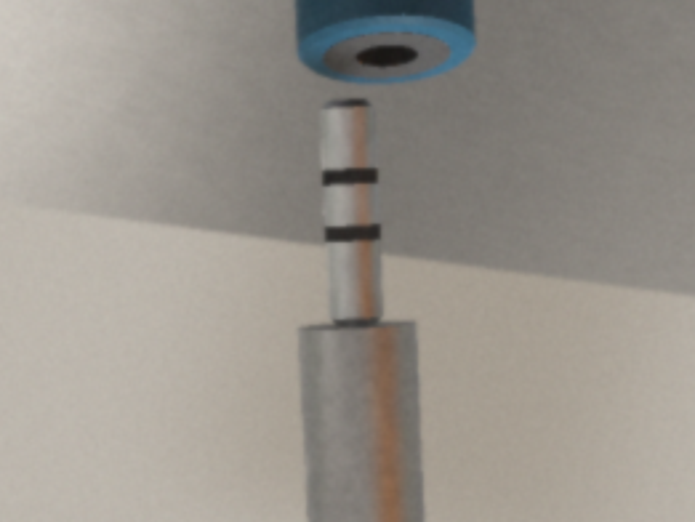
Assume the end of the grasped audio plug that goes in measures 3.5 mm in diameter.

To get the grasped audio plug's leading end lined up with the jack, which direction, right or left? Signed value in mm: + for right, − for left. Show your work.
Tip at [346, 100], jack at [386, 55]
Gap along the axis ≈ 2.7 mm
Pushed straight in, it lands at [344, 59]
Its miss has a component of 42.0 px left
Scale that way ≈ 15.99 px/mm
Offset = 42.0 / 15.99 = 2.6 mm
=> 2.6
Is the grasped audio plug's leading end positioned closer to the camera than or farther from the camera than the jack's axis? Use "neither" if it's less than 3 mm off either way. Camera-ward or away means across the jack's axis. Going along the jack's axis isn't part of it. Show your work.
Tip at [346, 100], jack at [386, 55]
Gap along the axis ≈ 2.7 mm
Pushed straight in, it lands at [344, 59]
Its miss has a component of 1.4 px farther from the camera
Scale that way ≈ 5.63 px/mm
Offset = 1.4 / 5.63 = 0.2 mm
=> neither
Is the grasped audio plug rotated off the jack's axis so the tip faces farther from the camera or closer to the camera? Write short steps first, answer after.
If it were straight, the grasped audio plug would be seen about 71° from end-on
It's seen about 87° from end-on
Its back end leans 87 - 71 = 16° farther from the camera, so its tip points closer to the camera
=> Closer
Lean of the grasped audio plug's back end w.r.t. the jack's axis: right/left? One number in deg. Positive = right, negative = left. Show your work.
Tip at [346, 100]
20 mm back along its center line: [361, 418]
If it were straight, that would be at [360, 416]
The difference has a component of 0.6 px left
At about 15.87 px/mm, that's 0.6 / 15.87 = 0.0 mm
Its back end leans asin(0.0 / 20) = 0° that way
=> 0
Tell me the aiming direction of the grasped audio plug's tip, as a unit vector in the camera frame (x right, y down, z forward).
[-0.05, -0.98, -0.18]
